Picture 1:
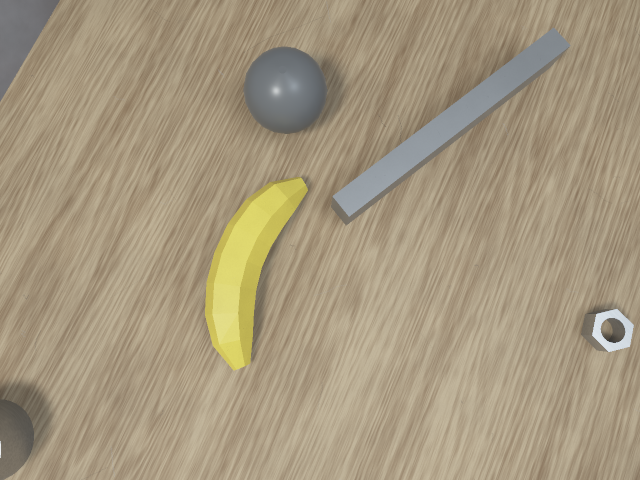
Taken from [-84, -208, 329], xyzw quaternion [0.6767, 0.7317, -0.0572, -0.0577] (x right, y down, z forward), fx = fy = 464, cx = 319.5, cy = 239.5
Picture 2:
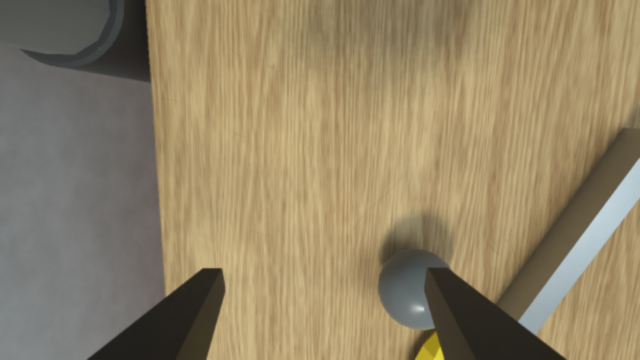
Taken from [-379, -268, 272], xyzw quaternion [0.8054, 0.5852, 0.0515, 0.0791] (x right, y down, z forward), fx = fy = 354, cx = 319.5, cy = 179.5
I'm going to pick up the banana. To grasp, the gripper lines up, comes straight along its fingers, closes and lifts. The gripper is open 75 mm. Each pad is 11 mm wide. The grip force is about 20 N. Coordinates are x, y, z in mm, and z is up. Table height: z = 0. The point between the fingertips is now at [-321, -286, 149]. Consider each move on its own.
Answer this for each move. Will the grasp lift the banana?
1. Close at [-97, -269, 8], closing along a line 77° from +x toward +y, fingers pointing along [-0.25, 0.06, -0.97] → Yes
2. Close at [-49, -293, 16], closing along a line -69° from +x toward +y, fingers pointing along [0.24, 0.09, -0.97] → No
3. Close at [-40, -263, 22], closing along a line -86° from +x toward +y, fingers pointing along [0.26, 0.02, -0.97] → No
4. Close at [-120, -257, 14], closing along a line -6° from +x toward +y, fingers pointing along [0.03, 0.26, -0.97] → No
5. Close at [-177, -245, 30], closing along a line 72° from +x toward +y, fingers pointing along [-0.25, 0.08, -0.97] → No
